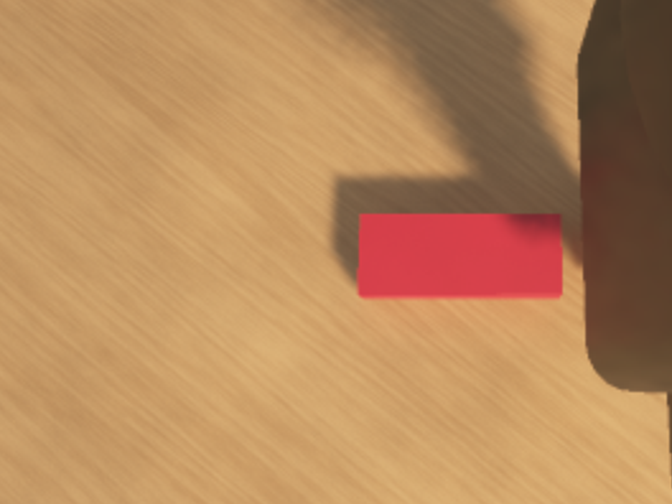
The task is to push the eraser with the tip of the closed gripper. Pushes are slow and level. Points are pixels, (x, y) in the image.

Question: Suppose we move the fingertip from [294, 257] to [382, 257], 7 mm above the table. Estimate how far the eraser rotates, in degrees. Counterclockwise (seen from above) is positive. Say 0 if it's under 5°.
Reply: 0
